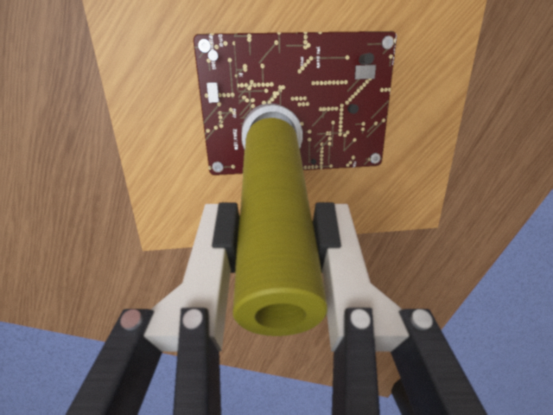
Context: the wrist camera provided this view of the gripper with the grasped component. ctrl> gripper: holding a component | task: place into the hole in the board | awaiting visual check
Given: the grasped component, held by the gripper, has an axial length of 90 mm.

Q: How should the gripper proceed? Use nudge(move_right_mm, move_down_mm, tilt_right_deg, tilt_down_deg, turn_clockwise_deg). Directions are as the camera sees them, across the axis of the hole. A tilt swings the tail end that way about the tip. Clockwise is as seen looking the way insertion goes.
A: nudge(1.6, -0.3, 4, -20, 0)
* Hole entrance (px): x=272, y=137
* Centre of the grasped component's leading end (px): x=271, y=141
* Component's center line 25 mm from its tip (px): x=273, y=172
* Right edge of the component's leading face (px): x=297, y=142
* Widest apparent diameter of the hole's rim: 50 px
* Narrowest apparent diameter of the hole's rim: 49 px
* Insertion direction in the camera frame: [-0.11, -0.39, 0.91]
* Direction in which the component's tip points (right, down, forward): [-0.04, -0.68, 0.73]
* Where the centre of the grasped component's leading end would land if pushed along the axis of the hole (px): x=269, y=138
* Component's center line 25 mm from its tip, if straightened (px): x=277, y=153
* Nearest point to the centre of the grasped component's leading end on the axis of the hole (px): x=274, y=141
